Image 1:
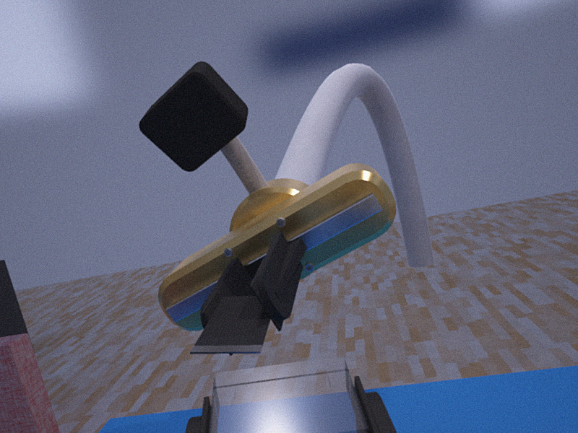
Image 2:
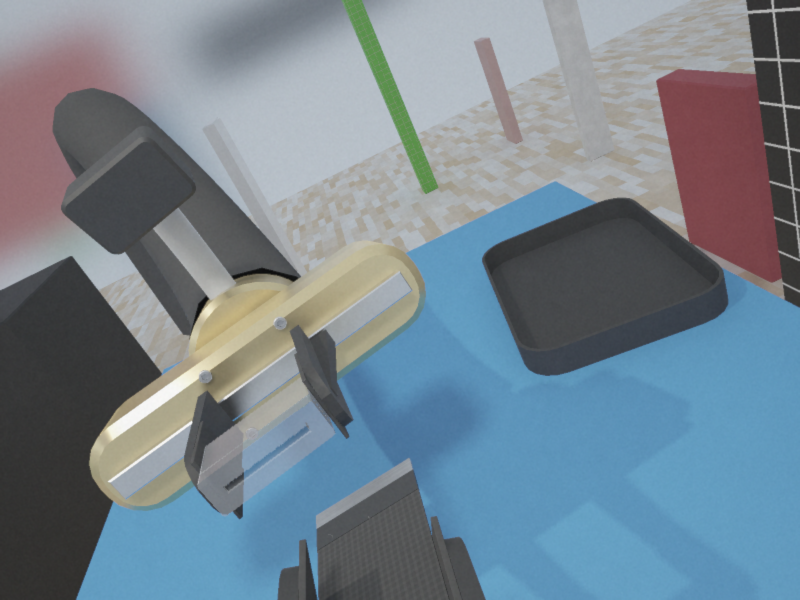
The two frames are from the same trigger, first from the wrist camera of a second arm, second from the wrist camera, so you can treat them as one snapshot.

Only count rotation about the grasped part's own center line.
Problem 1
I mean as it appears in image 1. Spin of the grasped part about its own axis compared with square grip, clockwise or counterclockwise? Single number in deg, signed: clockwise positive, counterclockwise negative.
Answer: 27
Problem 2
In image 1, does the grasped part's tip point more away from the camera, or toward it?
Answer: Toward
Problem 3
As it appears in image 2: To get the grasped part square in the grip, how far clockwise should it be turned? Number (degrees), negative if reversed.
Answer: 27
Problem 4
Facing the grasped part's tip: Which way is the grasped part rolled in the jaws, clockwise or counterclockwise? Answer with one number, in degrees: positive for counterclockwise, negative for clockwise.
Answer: -27
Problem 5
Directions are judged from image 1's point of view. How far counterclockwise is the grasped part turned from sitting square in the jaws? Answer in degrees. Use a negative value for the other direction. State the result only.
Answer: -27
